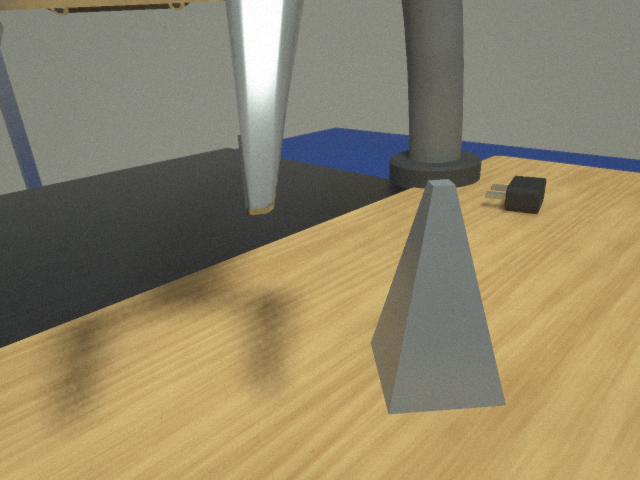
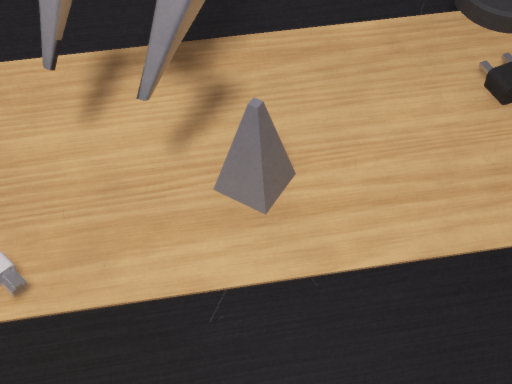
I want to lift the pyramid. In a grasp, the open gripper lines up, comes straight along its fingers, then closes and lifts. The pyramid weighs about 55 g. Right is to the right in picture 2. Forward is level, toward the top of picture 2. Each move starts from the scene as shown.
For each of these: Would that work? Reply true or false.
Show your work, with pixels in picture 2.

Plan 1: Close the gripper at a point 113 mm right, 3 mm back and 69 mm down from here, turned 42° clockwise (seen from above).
Open fingertips: (250, 129) and (287, 190)
Their height above the table: 20 mm
Way in: clear.
The fingers overlap it by 16 mm from their tips.
They meet a corner or a slope.
That's too steep for friction to hold.
Answer: false

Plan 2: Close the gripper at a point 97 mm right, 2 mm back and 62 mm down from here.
Open fingertips: (205, 137) and (287, 165)
Their height above the table: 26 mm
Way in: clear.
The fingers overlap it by 19 mm from their tips.
Width at the pads: 32 mm
Once gripped, the pads press on it about 15° from head-on.
Weight: about 55 g
Center of mass: (255, 160)
The pads can hold that.
Answer: true

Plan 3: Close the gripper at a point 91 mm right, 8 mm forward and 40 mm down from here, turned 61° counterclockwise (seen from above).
Open fingertips: (199, 140) and (273, 100)
Their height above the table: 48 mm
Way in: clear.
Between the pads: nothing. They close 5 mm short of it.
Answer: false
